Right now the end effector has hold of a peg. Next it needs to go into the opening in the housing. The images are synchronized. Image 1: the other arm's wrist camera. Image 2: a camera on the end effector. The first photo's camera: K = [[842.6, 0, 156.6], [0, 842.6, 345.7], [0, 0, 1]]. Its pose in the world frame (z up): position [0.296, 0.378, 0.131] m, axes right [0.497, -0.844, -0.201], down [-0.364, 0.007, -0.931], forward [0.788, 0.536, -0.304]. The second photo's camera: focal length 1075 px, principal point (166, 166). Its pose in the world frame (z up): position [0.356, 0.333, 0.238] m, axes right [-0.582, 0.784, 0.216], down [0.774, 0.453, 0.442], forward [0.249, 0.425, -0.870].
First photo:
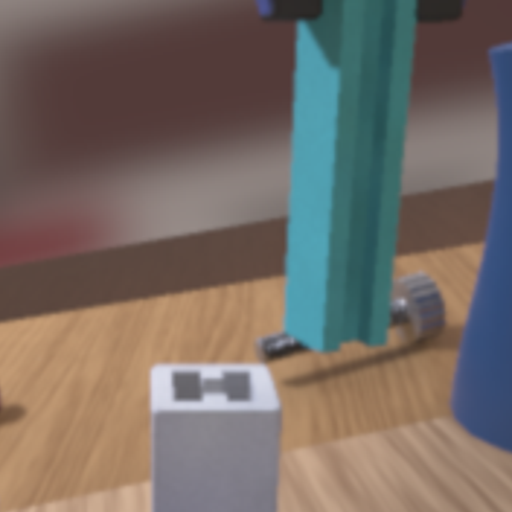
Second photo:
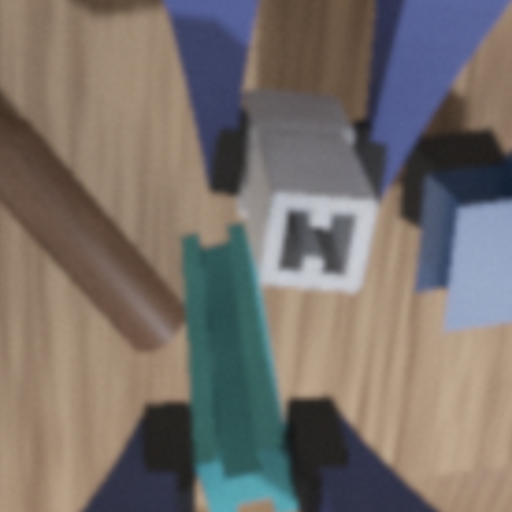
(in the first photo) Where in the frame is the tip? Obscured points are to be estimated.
(334, 339)
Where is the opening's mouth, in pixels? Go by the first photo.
(213, 385)
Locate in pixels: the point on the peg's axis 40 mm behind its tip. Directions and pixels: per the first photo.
(353, 53)
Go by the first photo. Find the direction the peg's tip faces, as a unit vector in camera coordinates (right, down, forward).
[0.00, 0.95, 0.31]
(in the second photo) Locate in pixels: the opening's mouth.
(317, 242)
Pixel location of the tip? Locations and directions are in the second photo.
(219, 255)
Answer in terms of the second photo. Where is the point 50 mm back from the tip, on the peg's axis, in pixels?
(244, 457)
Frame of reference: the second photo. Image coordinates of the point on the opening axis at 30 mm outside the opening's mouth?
(346, 338)
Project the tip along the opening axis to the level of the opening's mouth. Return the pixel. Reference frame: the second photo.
(217, 234)
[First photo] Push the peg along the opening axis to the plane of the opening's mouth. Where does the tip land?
(330, 385)
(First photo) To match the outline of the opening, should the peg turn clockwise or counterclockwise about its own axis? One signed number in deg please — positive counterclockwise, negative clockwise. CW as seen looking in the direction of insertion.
-21
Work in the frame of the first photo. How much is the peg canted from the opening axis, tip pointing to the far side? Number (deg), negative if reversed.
-1
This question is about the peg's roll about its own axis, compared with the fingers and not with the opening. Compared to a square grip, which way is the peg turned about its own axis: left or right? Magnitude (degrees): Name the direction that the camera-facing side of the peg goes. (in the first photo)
Right, 13°
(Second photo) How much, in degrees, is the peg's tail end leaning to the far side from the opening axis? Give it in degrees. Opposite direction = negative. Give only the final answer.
1
